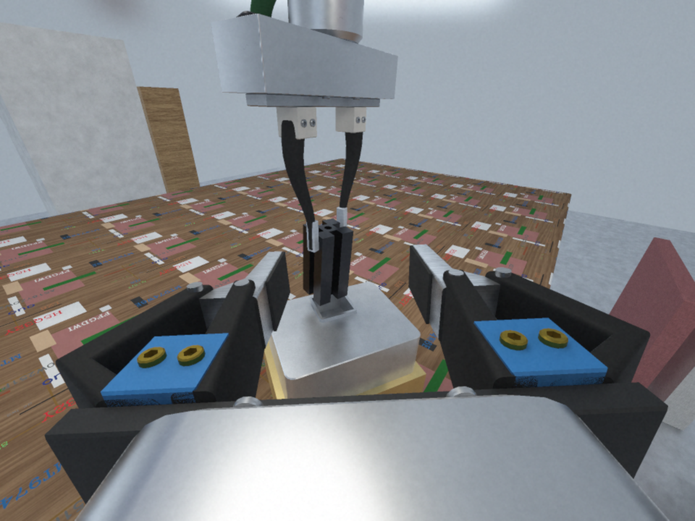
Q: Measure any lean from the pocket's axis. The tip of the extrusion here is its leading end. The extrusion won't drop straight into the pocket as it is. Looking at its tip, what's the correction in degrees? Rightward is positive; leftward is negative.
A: +3°
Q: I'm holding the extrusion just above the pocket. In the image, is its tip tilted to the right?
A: No
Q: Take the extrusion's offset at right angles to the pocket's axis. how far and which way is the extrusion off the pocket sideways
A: 7 mm left
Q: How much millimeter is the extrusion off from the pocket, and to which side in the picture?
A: 7 mm to the left
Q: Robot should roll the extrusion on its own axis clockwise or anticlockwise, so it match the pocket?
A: clockwise
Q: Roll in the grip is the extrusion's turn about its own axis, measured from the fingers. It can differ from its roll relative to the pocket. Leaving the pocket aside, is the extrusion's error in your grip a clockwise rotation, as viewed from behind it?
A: Yes
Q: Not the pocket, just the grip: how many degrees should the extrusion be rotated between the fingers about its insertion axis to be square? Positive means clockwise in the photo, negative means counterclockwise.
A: -19°
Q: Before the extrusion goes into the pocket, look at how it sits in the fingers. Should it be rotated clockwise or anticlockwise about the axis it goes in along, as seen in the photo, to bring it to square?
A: It should be rotated anticlockwise.
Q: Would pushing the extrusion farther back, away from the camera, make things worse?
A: Yes
